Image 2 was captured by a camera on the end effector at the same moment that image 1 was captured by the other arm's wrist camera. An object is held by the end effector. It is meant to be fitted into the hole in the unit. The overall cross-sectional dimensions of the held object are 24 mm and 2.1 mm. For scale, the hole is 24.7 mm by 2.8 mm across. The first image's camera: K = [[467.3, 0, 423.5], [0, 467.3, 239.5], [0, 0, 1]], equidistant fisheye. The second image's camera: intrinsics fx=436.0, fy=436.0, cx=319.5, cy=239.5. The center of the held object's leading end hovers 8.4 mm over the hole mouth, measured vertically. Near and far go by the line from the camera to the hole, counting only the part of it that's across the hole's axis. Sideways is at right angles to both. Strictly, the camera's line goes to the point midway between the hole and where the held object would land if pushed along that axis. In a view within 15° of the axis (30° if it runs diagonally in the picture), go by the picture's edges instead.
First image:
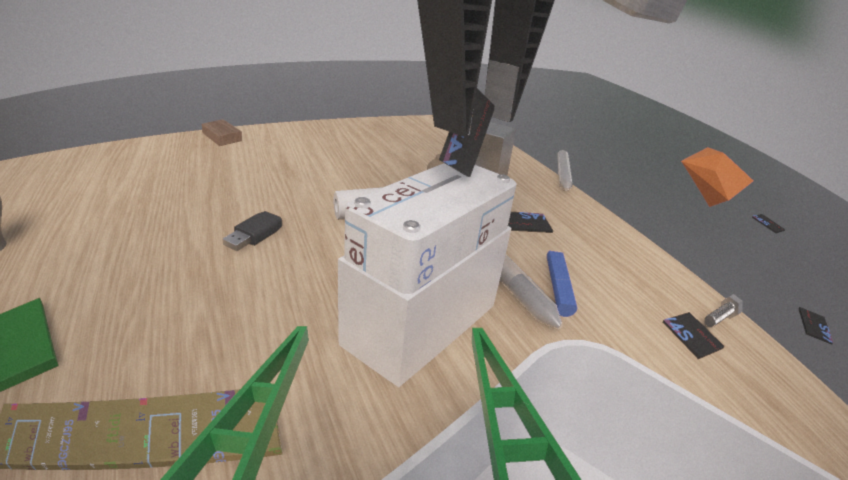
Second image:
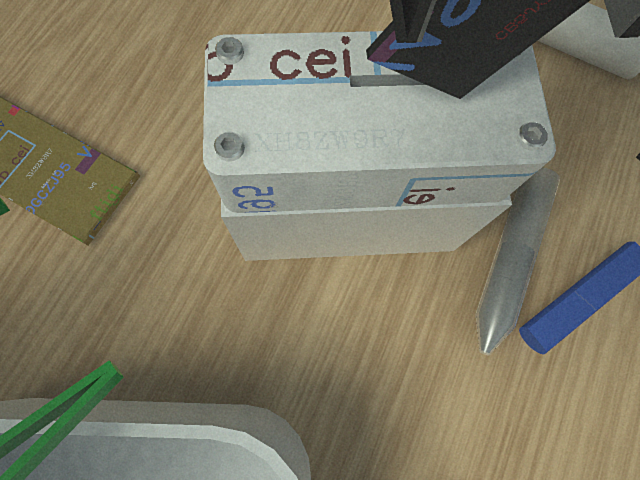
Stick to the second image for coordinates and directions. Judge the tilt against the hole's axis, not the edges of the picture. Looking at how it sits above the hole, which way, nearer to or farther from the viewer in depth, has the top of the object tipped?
Away from the viewer

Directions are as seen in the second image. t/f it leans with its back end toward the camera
false

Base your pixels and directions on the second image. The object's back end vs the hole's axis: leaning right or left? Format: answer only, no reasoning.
right

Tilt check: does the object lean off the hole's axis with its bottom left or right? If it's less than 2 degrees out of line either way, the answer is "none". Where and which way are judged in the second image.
left

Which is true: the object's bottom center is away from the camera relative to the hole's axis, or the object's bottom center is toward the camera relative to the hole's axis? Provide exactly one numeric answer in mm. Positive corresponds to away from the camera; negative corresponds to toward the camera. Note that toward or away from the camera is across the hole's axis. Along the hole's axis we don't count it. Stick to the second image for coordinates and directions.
-6
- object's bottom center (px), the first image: [455, 169]
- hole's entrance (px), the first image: [442, 183]
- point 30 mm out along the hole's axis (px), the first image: [451, 111]
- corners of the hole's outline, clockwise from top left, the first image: [420, 190], [456, 174], [462, 176], [426, 193]
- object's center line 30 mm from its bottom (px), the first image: [480, 98]
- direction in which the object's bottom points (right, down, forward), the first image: [-0.34, 0.94, 0.05]
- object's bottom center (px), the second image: [415, 77]
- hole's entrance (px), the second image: [407, 79]
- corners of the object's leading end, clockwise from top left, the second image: [365, 50], [457, 91], [459, 99], [366, 60]
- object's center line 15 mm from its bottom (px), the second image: [479, 19]
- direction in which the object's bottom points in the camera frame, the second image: [-0.53, 0.34, 0.78]
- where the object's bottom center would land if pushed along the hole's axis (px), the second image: [405, 102]
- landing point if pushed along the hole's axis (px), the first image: [452, 188]

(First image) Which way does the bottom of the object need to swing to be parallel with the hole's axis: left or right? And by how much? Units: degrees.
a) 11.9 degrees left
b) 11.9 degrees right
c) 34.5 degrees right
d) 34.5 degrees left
b

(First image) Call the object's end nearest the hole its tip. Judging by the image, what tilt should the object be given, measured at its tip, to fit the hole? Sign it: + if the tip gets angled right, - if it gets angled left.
11.9°
